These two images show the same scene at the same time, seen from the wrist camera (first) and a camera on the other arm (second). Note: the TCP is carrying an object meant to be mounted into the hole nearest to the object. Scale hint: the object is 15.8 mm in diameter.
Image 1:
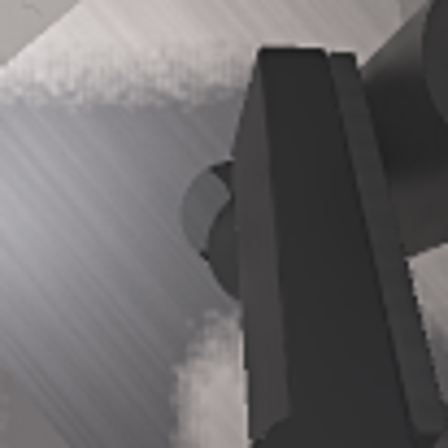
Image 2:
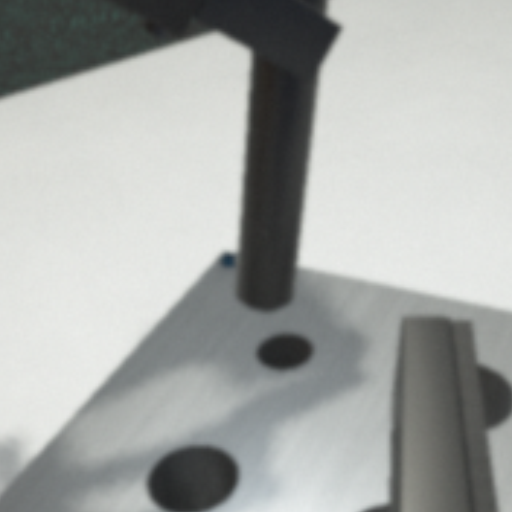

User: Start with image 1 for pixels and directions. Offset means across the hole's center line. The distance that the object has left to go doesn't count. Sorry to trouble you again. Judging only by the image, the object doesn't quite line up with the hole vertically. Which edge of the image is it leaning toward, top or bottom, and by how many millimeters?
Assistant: Bottom, 4.4 mm
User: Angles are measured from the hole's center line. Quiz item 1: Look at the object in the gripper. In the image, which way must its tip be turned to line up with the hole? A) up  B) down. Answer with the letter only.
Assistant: A
